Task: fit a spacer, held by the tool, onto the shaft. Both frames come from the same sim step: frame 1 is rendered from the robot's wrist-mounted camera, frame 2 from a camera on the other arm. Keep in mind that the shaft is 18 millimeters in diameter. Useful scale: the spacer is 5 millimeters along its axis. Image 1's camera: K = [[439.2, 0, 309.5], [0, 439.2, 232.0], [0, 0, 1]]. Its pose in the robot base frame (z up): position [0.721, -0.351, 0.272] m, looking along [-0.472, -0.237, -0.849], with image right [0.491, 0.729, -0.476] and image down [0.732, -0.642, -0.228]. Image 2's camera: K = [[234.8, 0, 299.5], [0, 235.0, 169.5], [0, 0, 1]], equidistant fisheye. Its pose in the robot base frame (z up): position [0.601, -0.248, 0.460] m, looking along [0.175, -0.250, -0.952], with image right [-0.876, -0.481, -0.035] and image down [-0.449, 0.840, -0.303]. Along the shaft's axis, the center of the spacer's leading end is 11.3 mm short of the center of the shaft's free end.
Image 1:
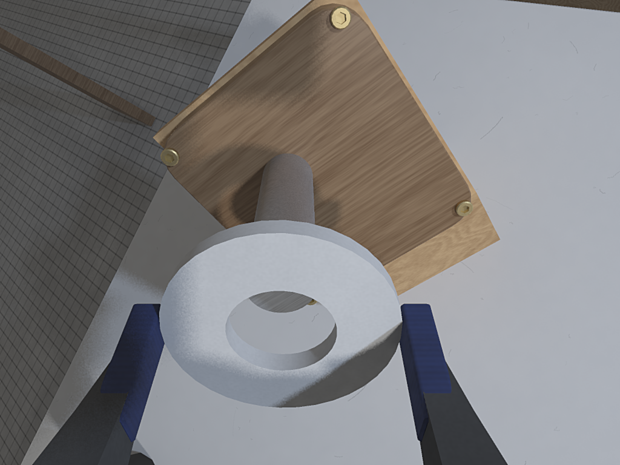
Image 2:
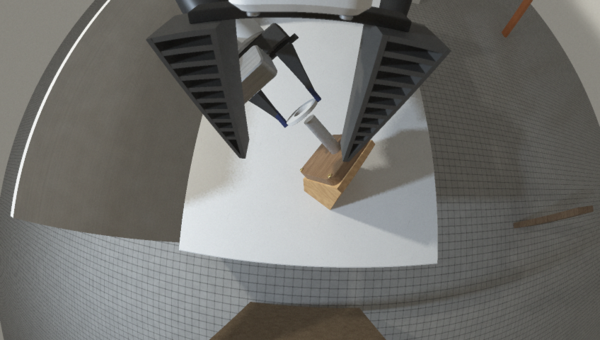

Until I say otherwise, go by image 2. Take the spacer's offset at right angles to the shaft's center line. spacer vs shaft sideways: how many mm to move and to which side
0.8 mm, right

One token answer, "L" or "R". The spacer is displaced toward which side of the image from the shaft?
L

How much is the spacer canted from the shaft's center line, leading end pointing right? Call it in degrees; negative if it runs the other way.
-1

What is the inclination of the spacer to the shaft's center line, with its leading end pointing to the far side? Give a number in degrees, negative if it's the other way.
-1
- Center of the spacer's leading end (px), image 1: [282, 317]
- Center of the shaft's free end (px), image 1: [280, 284]
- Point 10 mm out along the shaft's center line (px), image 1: [278, 313]
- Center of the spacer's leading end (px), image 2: [303, 113]
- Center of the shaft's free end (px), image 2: [308, 118]
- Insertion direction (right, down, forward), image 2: [0.66, 0.64, 0.39]
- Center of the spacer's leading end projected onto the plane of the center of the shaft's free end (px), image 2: [308, 119]
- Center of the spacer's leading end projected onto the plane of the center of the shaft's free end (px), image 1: [284, 285]

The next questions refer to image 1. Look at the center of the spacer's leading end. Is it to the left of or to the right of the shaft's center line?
Right

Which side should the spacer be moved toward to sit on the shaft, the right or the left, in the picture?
left
